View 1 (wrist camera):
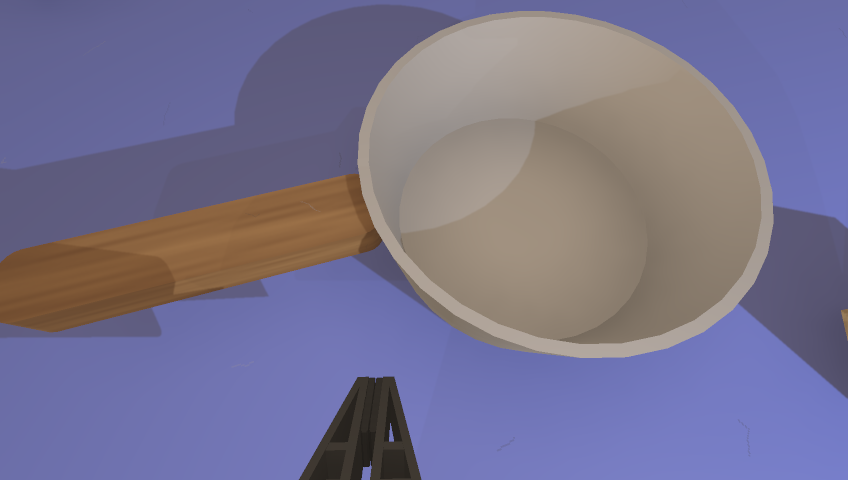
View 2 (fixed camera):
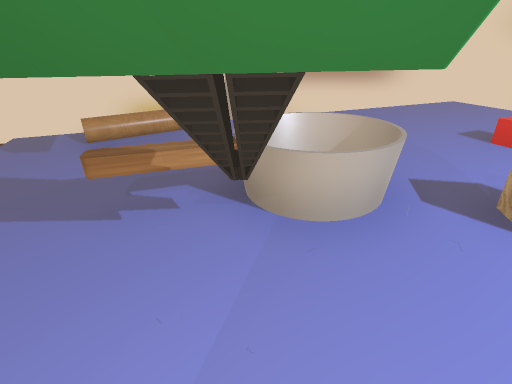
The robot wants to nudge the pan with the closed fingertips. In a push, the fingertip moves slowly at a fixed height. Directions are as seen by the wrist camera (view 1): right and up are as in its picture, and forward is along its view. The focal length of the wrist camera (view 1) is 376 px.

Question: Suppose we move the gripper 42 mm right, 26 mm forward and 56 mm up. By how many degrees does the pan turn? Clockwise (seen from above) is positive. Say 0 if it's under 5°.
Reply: 0

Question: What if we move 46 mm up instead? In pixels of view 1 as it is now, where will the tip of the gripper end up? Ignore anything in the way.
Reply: [376, 216]

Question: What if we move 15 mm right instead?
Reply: [432, 393]

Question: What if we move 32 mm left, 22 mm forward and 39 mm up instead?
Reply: [287, 243]

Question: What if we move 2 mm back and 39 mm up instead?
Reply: [375, 246]

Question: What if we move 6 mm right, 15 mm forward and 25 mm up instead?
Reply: [402, 290]

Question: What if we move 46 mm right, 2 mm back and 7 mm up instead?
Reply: [553, 369]

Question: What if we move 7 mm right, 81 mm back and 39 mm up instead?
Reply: [306, 265]

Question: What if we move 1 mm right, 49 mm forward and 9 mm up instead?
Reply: [394, 319]
